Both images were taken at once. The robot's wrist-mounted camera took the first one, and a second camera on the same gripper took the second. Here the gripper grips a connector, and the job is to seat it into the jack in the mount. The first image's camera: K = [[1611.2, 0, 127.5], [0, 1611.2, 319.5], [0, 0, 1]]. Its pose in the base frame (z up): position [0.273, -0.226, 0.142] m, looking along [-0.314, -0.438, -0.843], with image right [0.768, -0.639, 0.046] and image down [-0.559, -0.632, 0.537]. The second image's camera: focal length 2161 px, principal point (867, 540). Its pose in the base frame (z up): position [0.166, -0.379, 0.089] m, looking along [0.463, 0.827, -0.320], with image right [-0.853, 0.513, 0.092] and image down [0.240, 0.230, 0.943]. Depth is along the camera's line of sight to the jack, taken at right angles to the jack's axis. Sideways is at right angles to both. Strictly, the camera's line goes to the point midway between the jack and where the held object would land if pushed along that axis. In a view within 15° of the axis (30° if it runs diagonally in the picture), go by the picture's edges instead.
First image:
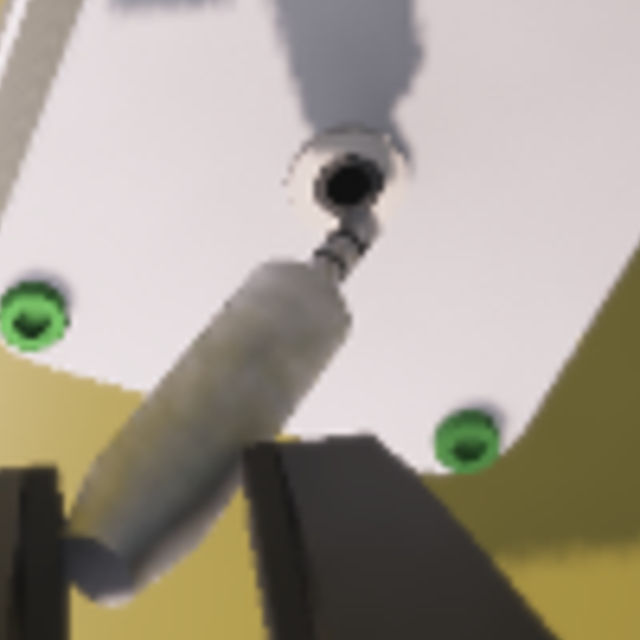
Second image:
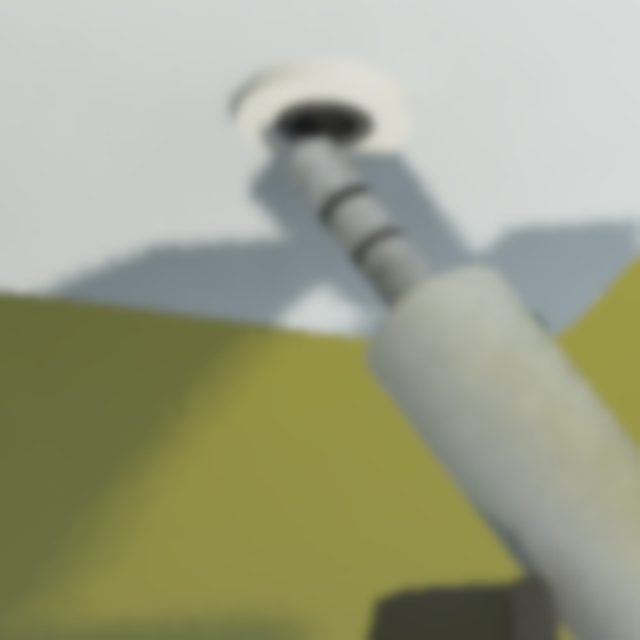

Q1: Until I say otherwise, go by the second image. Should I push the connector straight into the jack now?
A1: Not yet. Swing the connector's tail end 31° left and 9° away from the camera, pivoting on its tip. Move the connector 1.2 mm right and 1.7 mm away from the camera. Then push it straight in.
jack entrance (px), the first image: (348, 186)
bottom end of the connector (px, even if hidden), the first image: (364, 221)
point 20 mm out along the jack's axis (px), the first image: (390, 308)
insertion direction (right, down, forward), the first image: [-0.05, -0.54, 0.84]
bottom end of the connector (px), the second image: (305, 154)
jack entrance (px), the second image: (325, 124)
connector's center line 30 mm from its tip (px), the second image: (592, 526)
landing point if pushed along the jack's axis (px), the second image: (305, 109)
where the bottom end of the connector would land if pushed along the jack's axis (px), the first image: (358, 204)
